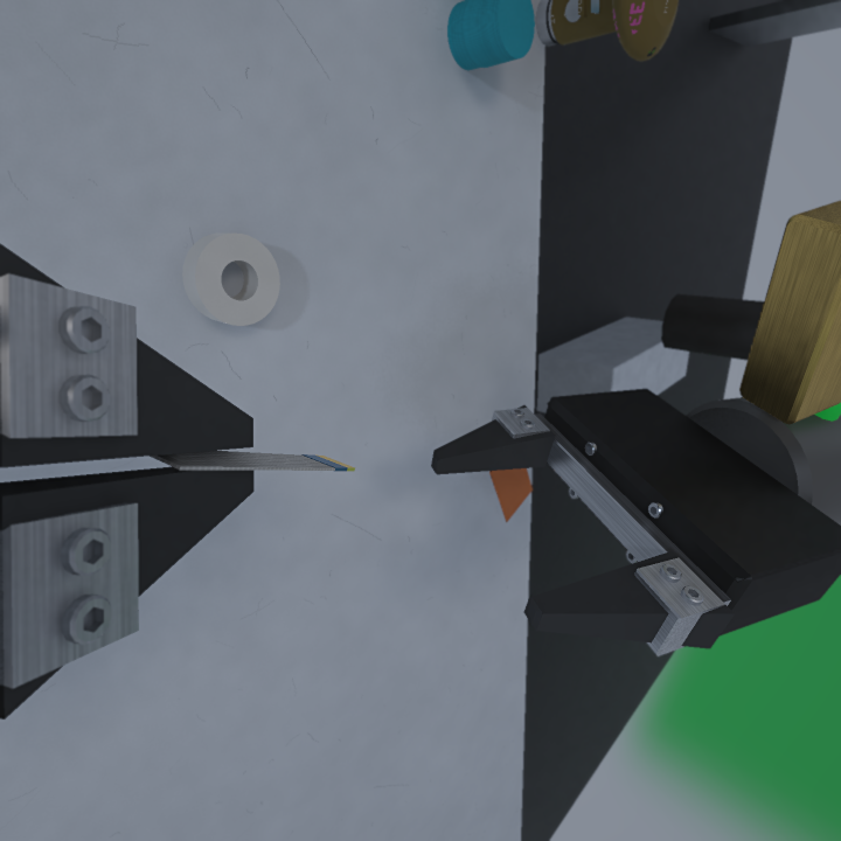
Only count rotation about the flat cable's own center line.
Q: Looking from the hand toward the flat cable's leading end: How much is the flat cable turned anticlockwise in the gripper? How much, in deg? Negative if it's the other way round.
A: -17
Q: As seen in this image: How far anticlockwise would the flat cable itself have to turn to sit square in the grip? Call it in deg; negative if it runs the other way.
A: 17
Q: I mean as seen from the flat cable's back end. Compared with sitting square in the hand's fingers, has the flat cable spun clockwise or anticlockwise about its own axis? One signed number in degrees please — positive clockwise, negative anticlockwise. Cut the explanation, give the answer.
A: 17
